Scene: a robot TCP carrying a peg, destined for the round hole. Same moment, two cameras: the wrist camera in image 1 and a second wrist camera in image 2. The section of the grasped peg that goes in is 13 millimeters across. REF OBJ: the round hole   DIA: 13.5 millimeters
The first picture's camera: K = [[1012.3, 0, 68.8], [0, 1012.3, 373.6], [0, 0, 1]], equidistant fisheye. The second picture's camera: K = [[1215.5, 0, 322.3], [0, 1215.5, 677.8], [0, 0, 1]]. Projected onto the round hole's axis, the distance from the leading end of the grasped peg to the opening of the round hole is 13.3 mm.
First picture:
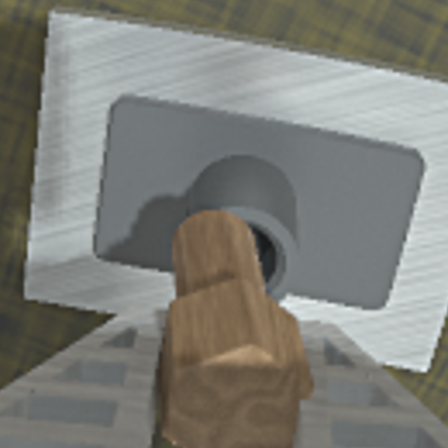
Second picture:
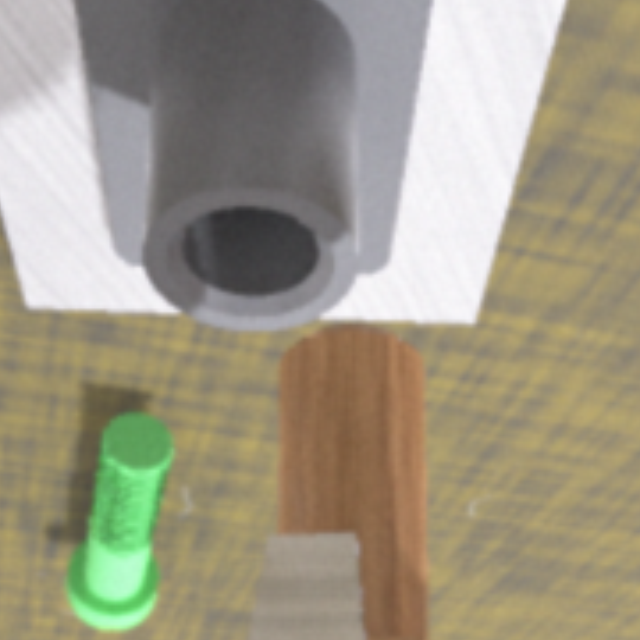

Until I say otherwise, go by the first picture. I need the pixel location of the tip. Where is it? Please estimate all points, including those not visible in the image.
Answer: x=212, y=242
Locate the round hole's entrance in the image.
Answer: x=238, y=262
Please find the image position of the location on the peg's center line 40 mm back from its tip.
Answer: x=233, y=386
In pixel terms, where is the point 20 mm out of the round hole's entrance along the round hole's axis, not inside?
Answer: x=235, y=320
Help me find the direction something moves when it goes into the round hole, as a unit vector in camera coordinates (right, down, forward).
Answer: [0.17, -0.54, 0.82]
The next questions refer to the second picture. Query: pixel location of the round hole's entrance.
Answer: x=250, y=265
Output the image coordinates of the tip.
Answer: x=351, y=351
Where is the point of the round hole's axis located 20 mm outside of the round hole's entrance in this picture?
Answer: x=246, y=445
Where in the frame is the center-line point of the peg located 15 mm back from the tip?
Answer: x=352, y=508
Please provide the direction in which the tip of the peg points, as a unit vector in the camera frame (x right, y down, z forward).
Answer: [0.00, -0.97, 0.22]
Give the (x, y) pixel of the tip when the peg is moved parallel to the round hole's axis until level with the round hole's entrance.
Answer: x=350, y=230
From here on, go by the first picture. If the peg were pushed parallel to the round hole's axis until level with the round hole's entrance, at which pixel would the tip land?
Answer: x=216, y=209
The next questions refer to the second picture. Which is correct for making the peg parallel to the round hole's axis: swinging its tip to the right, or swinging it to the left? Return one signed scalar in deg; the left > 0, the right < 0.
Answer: 0
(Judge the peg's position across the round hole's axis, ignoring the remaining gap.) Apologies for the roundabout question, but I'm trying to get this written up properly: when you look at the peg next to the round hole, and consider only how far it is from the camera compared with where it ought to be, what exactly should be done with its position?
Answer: Move it farther from the camera
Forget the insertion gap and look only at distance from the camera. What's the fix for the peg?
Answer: Move it away from the camera.
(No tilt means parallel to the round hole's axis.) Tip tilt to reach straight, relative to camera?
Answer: 7° away from the camera.
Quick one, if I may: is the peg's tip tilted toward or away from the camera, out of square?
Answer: Toward
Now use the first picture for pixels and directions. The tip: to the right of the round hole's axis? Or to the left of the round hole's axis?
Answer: Left
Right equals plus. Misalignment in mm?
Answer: -4.6 mm
